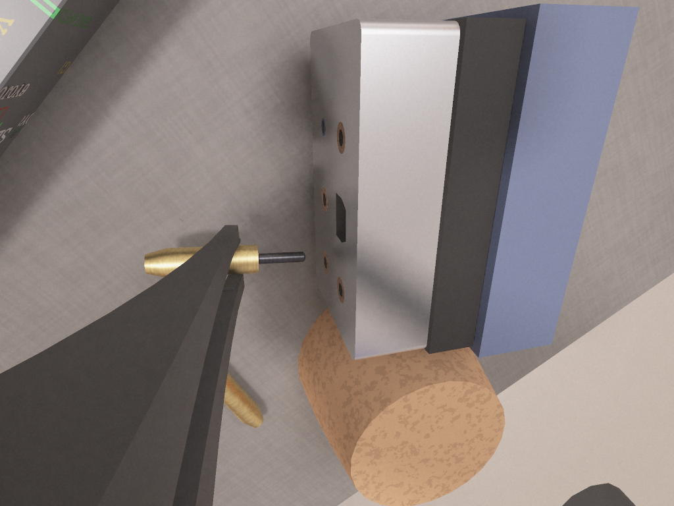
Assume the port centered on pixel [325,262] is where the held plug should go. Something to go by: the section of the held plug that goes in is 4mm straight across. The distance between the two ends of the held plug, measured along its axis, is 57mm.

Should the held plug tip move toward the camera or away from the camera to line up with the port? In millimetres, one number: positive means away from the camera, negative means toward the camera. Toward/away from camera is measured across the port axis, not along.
-7.0
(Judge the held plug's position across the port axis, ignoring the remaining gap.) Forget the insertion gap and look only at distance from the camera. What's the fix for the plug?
Move it toward the camera.
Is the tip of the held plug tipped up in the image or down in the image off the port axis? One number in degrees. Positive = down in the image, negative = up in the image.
4
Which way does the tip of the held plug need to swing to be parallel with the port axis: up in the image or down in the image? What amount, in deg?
Up, 4°
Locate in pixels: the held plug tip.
[304, 256]
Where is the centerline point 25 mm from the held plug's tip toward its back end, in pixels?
[238, 259]
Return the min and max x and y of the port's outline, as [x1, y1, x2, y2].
[324, 256, 326, 268]
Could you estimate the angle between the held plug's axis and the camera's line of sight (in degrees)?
79°
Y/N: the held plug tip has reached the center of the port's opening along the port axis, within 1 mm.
No
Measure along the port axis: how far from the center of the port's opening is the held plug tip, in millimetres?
6.5 mm
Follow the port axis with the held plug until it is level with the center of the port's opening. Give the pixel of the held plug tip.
[320, 254]
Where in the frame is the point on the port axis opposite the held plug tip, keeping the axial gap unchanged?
[308, 264]
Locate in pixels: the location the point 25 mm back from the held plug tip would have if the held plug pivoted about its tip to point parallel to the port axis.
[238, 264]
